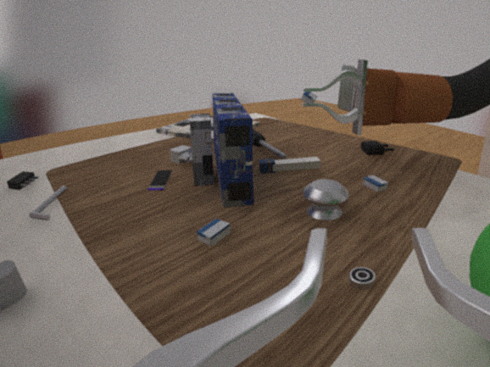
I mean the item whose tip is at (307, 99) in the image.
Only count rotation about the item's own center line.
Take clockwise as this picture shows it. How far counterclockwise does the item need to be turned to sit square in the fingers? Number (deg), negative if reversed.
+28
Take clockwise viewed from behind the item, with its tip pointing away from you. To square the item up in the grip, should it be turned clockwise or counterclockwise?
clockwise
